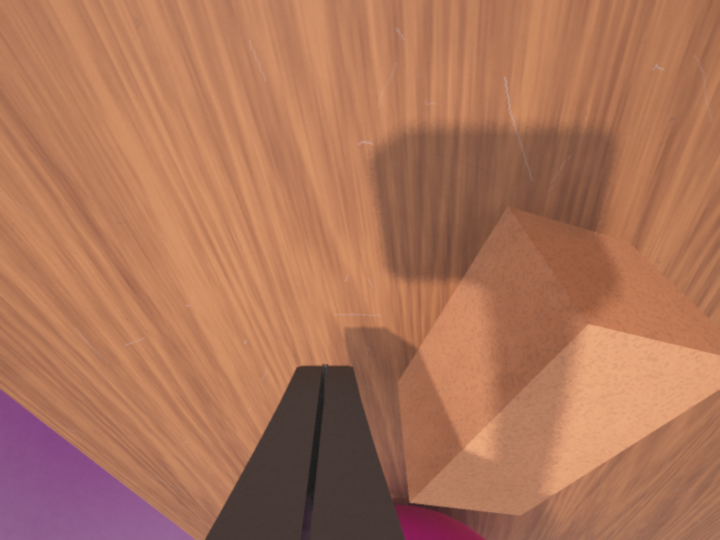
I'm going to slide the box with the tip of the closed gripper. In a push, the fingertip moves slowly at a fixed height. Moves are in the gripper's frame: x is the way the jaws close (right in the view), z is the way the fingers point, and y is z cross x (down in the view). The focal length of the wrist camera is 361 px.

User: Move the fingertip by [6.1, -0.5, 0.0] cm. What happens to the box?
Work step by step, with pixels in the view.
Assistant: The push goes from [326, 371] to [550, 360].
In the view, it goes mostly right.
The center of mass is at [514, 376]. Projected to the push's height, it's at [527, 408].
The push's line passes above the center of mass.
Pushing right, above the center of mass, turns it clockwise.
Answer: It slides, and turns clockwise by about 30° (seen from above).

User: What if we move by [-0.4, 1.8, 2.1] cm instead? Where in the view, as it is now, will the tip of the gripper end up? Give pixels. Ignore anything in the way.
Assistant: [322, 352]

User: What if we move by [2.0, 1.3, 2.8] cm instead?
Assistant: [389, 330]
